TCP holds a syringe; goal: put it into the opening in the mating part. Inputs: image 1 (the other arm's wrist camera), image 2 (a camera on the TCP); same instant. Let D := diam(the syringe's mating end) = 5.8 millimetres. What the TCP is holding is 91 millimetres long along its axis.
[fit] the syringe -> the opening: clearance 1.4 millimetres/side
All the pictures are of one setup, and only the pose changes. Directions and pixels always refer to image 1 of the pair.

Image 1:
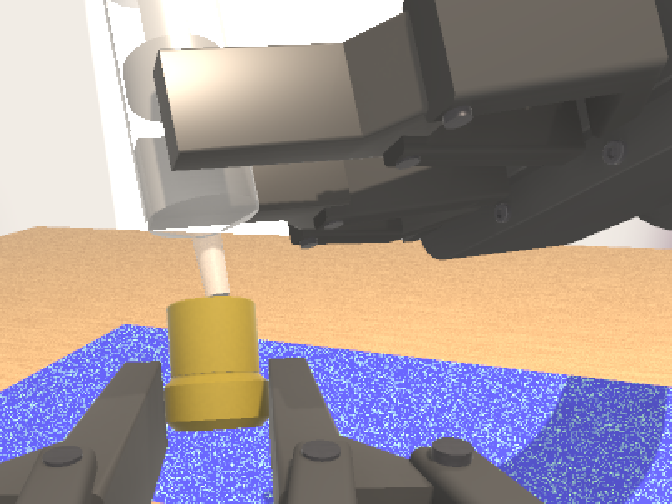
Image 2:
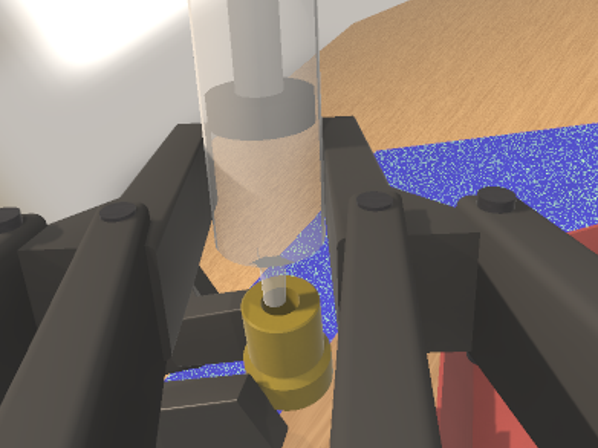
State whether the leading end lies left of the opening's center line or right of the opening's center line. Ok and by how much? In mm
right, 1 mm
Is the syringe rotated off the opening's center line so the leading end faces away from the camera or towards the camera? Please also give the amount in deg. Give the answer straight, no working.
0 deg
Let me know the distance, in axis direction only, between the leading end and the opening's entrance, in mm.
2 mm

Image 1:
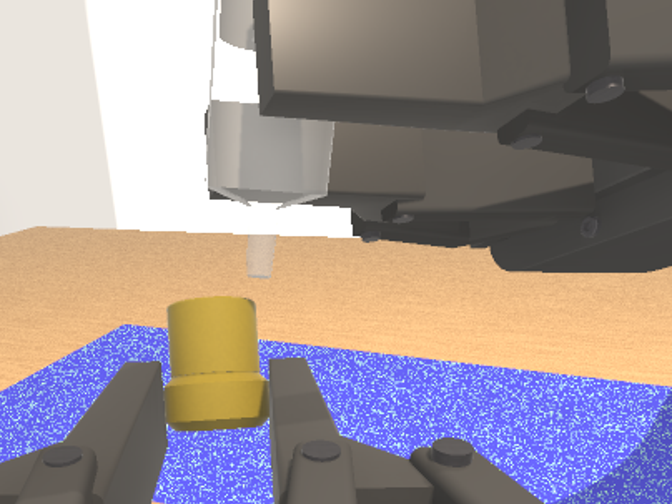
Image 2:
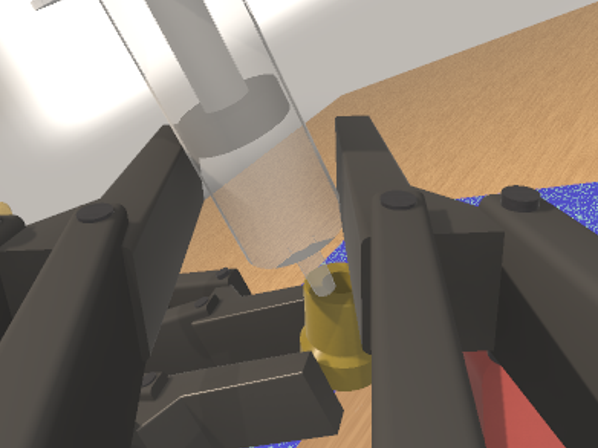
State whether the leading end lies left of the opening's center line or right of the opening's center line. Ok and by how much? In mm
right, 9 mm
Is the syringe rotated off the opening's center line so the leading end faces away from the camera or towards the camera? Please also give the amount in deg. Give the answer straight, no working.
away, 20 deg
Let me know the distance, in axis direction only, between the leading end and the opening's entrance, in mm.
5 mm
